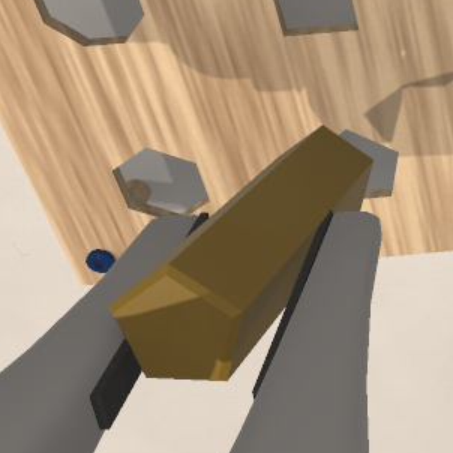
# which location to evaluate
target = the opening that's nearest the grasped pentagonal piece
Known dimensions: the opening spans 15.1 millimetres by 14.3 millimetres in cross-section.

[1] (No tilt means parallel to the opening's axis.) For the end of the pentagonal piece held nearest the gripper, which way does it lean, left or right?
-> left

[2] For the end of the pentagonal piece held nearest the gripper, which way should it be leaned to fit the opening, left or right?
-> right

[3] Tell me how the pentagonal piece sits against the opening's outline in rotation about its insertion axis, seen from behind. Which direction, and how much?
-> Clockwise, 4 degrees

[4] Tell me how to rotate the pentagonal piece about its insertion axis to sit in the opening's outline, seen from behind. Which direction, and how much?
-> Counterclockwise, 4 degrees

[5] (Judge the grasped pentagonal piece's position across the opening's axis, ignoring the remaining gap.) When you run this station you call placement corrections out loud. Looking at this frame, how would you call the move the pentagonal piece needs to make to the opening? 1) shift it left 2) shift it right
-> 2

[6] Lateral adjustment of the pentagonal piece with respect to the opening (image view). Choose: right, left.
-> Right

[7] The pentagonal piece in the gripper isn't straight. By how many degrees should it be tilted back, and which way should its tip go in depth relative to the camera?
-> 12°, tip toward the camera

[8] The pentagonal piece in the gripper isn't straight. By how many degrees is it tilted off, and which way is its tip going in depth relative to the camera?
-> 12°, tip away from the camera

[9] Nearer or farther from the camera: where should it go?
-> farther
